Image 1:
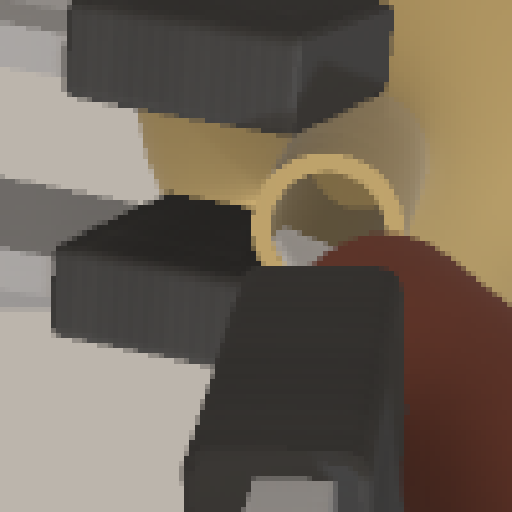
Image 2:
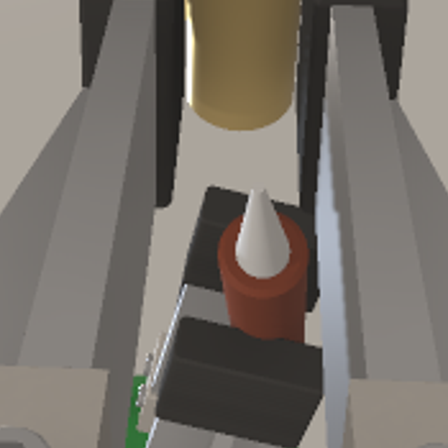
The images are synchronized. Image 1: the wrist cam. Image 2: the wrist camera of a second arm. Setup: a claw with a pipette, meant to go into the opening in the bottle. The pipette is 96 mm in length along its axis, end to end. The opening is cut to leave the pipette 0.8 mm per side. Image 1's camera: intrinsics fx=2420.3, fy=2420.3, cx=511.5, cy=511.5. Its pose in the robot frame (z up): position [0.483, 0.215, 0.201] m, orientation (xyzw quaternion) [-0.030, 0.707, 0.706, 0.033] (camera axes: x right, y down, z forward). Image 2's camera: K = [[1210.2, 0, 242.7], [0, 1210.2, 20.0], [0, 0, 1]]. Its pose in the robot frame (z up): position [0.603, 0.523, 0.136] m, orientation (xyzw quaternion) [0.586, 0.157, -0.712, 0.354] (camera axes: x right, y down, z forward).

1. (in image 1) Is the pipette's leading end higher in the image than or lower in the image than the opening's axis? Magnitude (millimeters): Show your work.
Tip at (284, 238), opening at (328, 228)
Gap along the axis ≈ 16.3 mm
Pushed straight in, it lands at (308, 193)
Its miss has a component of 35.8 px up in the image
Scale that way ≈ 11.49 px/mm
Offset = 35.8 / 11.49 = 3.1 mm
So: Higher, 3.1 mm
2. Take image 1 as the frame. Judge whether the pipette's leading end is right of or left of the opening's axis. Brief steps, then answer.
Tip at (284, 238), opening at (328, 228)
Gap along the axis ≈ 16.3 mm
Pushed straight in, it lands at (308, 193)
Its miss has a component of 19.0 px left
Scale that way ≈ 11.67 px/mm
Offset = 19.0 / 11.67 = 1.6 mm
So: Left
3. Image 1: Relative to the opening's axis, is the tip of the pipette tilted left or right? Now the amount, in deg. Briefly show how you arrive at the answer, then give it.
Tip at (284, 238)
50 mm back along its center line: (464, 415)
If it were straight, that would be at (182, 437)
The difference has a component of 276.9 px right
At about 16.64 px/mm, that's 276.9 / 16.64 = 16.6 mm
Its back end leans asin(16.6 / 50) = 19° that way, so its tip points left
So: Left, 19°
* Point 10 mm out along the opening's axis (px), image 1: (315, 257)
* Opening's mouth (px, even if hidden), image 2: (240, 90)
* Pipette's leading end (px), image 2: (258, 187)
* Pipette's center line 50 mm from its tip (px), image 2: (265, 287)
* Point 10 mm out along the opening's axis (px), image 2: (238, 143)
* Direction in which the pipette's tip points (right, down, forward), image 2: [-0.03, -0.46, -0.89]
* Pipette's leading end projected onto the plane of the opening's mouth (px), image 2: (263, 103)
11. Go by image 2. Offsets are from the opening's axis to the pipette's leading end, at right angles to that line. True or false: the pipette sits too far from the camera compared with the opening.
False
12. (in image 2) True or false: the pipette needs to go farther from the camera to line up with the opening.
True
